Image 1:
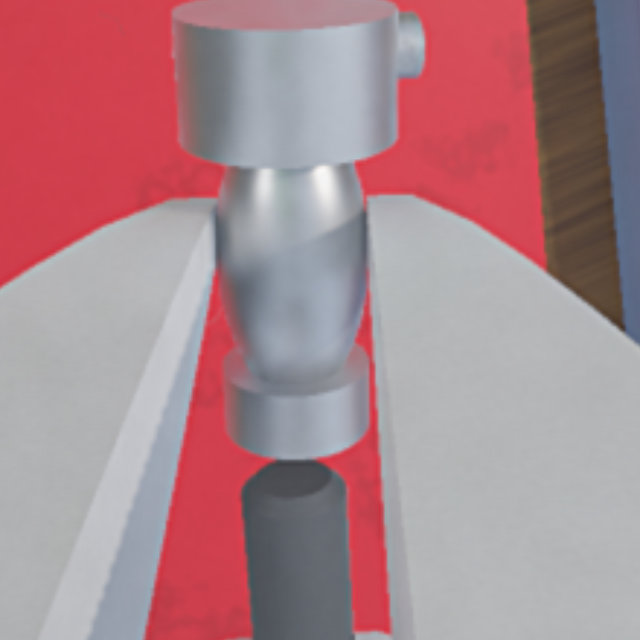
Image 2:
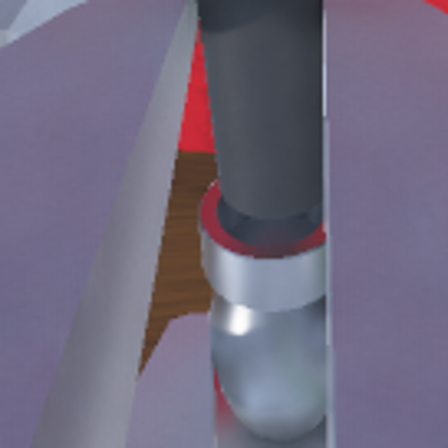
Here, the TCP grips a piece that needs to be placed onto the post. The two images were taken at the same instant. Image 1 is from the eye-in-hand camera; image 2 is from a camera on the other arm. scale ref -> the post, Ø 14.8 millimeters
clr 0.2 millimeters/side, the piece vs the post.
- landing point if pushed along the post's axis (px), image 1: (300, 463)
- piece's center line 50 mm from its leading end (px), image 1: (286, 68)
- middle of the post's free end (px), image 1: (292, 477)
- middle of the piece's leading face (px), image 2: (271, 207)
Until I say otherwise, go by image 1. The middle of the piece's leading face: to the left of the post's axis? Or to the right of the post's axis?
right
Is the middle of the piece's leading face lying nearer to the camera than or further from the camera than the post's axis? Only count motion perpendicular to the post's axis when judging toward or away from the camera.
further
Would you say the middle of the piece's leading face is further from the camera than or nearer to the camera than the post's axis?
further
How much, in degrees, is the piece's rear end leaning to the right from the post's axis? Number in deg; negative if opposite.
2
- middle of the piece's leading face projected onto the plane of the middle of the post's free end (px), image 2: (268, 172)
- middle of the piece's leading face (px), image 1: (297, 423)
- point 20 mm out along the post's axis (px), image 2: (286, 295)
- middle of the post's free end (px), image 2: (276, 190)
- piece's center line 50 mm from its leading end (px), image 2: (284, 442)
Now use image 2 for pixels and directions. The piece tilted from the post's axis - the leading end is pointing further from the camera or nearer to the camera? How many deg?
further, 1°
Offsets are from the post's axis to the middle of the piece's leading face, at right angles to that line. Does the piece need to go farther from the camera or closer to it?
Closer to the camera, by 4 mm.
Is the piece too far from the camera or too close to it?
Too far from the camera, by 4 mm.
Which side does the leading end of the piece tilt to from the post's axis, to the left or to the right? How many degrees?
right, 2°
